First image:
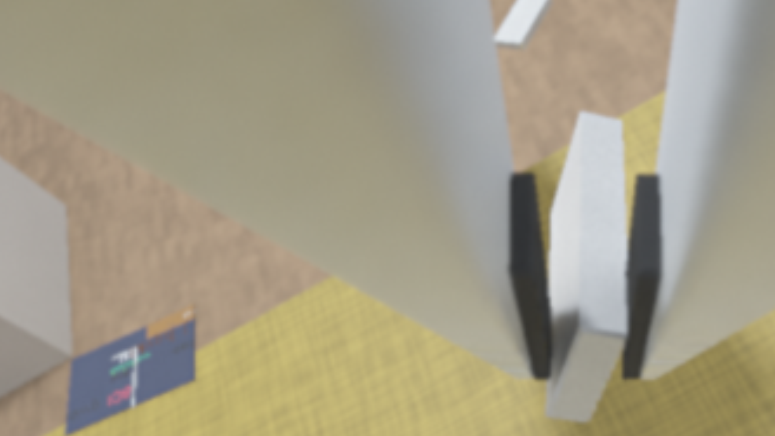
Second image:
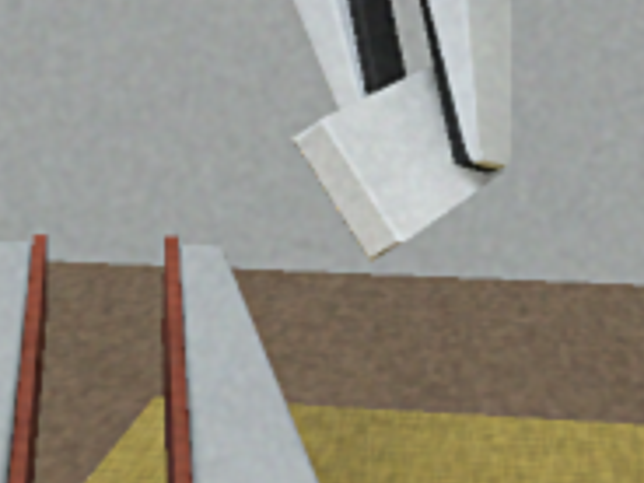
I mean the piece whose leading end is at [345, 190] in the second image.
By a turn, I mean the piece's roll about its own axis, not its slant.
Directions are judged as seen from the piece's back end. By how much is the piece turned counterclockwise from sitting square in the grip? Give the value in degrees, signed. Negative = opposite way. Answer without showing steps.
-14
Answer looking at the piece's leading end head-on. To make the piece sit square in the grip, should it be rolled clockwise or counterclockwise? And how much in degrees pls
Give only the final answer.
Clockwise, 14 degrees
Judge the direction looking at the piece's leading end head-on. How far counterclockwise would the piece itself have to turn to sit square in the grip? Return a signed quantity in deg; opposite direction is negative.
-14
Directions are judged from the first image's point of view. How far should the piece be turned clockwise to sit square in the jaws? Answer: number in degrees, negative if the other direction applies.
-14
